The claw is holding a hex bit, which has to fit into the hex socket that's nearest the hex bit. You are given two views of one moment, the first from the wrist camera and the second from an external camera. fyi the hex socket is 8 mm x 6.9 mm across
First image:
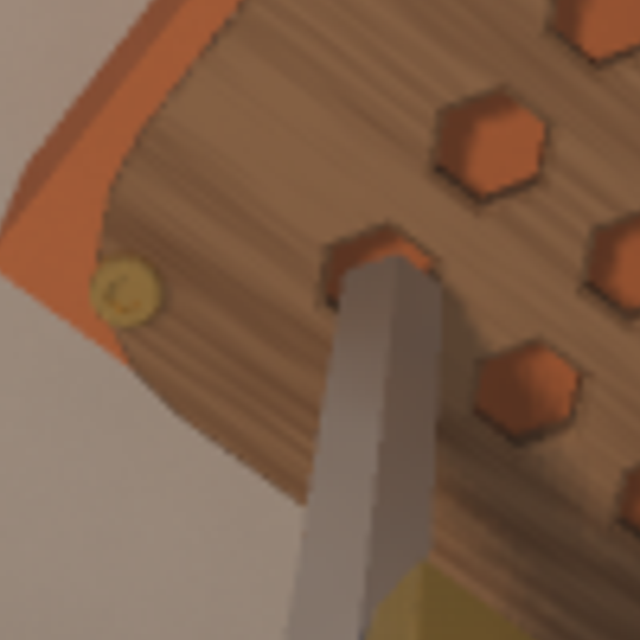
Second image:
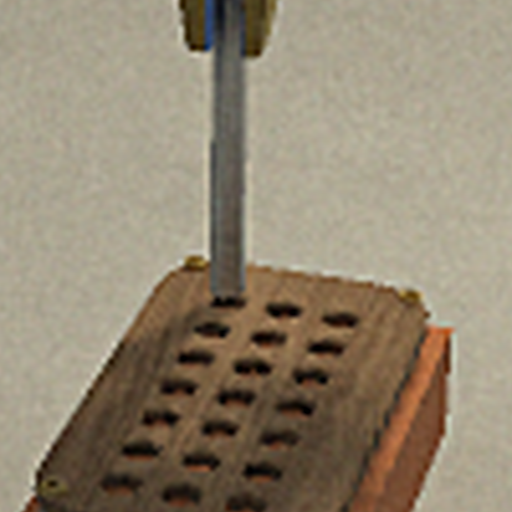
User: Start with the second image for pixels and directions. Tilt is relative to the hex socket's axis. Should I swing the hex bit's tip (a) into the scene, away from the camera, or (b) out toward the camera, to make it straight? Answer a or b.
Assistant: a

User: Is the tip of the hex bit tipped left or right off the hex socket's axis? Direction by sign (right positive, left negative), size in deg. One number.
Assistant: +1

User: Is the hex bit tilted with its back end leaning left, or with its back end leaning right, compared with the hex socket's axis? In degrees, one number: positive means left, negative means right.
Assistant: +1

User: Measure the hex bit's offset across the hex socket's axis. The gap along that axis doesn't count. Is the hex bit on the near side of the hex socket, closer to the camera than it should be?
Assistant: Yes

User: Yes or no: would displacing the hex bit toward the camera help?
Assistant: No

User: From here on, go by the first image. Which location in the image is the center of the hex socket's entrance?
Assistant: [379, 286]

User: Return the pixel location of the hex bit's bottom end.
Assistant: [389, 303]

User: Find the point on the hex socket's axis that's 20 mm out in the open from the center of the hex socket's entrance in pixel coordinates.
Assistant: [382, 393]

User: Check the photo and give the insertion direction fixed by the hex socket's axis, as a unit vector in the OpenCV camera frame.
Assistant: [0.03, -0.40, 0.91]

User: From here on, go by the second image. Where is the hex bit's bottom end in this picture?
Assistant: [227, 293]

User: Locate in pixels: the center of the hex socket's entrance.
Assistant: [227, 300]

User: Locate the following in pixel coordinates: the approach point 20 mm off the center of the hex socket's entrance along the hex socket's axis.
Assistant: [230, 214]

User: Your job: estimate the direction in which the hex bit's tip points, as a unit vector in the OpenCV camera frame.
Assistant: [0.02, 0.95, 0.30]

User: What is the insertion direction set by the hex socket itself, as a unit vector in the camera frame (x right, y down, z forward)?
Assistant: [0.01, 0.94, 0.34]

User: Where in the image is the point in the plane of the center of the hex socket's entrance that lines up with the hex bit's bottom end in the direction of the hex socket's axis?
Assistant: [226, 302]

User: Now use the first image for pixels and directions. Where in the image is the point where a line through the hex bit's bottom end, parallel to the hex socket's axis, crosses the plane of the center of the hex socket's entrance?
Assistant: [388, 293]
